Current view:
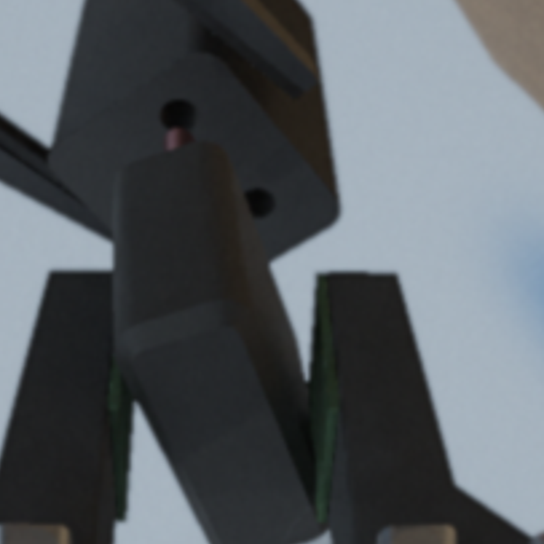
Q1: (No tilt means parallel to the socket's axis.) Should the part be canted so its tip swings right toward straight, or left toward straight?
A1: Right
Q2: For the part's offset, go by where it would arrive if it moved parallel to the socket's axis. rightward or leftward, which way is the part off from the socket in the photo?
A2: leftward
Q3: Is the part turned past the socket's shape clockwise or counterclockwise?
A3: clockwise
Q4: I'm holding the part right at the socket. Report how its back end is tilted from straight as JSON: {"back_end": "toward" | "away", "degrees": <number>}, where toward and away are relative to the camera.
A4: {"back_end": "toward", "degrees": 3}
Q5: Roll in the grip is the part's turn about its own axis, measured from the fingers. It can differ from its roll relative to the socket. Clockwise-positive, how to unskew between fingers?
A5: +19°
